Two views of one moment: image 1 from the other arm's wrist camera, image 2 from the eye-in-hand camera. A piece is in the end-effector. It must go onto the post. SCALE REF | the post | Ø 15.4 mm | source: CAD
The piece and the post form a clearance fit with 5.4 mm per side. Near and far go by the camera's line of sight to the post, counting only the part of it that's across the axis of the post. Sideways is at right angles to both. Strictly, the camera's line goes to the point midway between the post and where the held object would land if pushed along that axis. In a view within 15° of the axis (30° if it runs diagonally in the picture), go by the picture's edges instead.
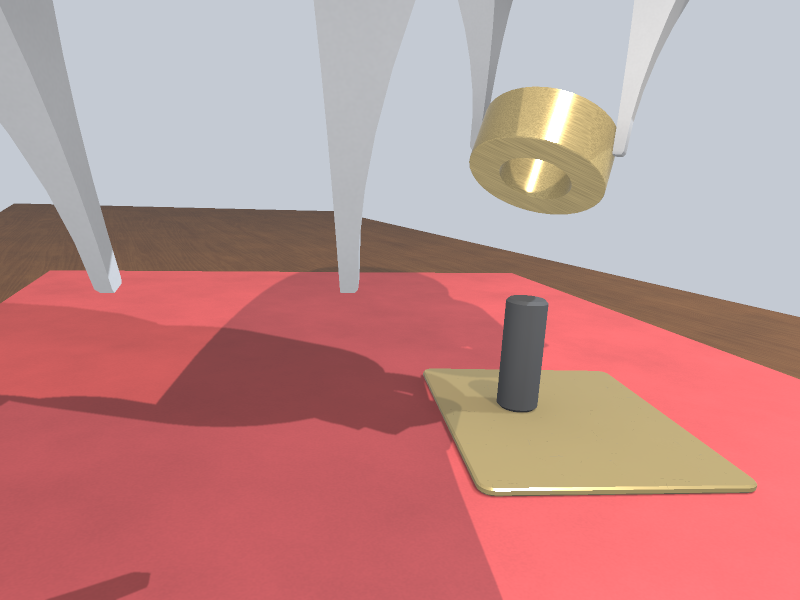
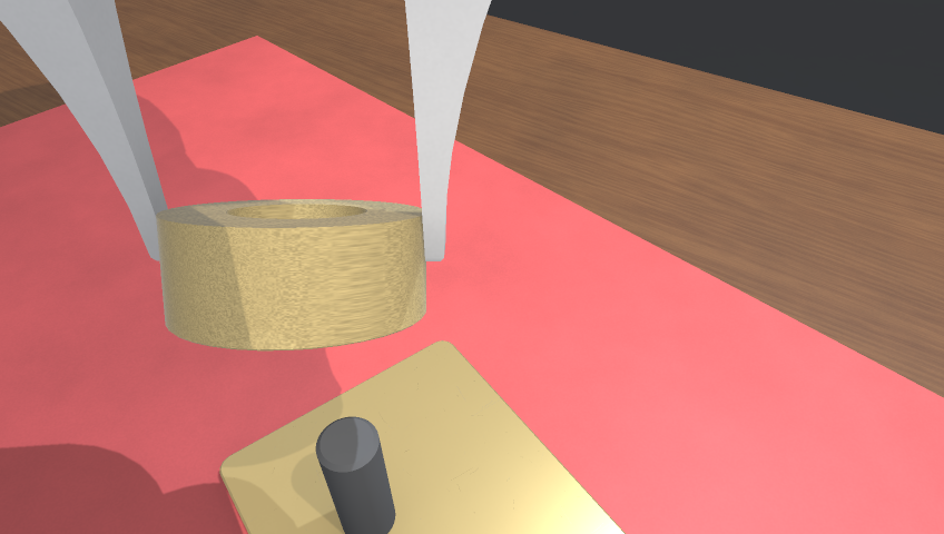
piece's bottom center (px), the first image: (534, 179)
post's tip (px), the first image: (527, 298)
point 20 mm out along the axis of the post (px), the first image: (533, 244)
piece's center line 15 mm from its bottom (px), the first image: (545, 144)
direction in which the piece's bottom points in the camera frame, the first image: [-0.33, 0.91, -0.27]
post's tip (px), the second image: (346, 440)
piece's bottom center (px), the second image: (302, 311)
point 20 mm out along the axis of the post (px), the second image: (333, 392)
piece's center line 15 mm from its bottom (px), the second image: (299, 237)
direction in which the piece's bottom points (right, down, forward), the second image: [-0.02, 0.98, 0.20]
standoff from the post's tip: 43.0 mm
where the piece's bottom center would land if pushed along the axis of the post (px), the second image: (337, 429)
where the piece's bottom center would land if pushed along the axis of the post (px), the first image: (523, 296)
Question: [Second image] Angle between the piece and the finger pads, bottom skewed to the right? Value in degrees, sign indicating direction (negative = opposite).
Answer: -1.1
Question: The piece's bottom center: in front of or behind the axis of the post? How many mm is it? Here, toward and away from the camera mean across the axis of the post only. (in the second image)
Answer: 4.1 mm behind
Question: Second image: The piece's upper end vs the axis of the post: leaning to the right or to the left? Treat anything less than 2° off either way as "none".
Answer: right
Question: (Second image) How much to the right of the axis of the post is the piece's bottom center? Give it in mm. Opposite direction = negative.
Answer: -1.3
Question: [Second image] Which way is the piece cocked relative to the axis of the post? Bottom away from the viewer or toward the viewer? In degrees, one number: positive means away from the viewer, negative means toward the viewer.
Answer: -29.7
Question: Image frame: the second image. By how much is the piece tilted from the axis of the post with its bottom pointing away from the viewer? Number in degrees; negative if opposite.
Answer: -29.7
